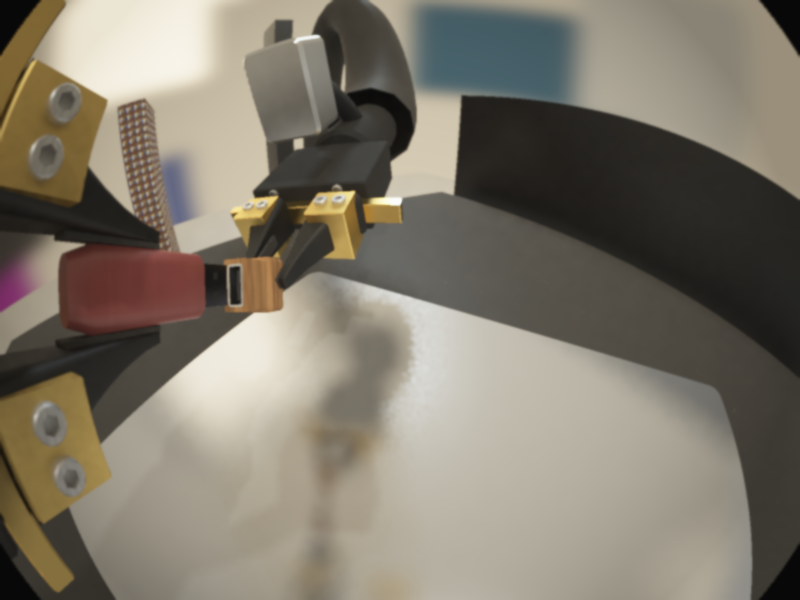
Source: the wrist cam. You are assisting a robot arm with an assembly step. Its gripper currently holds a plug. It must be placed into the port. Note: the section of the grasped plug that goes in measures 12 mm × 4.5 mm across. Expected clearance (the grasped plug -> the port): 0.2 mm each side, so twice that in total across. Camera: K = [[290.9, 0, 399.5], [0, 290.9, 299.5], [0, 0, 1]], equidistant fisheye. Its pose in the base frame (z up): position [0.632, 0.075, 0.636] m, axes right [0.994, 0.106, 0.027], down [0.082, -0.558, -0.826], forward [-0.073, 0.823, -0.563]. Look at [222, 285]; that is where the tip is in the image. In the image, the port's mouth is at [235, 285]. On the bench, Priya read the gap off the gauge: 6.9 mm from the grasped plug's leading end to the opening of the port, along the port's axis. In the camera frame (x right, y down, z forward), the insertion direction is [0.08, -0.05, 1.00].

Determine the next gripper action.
It's lined up and straight, so push it straight in.
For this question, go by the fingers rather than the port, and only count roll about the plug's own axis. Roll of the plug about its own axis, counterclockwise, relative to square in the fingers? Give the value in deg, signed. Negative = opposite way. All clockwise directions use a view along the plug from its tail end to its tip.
1.8
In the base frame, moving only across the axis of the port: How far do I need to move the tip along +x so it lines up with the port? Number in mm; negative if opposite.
0
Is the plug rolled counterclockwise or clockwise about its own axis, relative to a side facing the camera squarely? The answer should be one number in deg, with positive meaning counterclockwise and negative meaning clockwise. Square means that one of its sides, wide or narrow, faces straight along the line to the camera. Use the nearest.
1.6
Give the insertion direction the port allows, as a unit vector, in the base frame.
[0.00, 0.86, -0.52]
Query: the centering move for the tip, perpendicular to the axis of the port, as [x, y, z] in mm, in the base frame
[0.0, 0.0, 0.0]
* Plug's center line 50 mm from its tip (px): [66, 290]
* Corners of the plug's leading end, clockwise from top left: [216, 266], [227, 265], [228, 305], [217, 305]
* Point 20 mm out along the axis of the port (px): [192, 286]
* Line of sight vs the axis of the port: 36.9 degrees
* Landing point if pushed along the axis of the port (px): [235, 285]
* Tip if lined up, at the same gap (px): [222, 285]
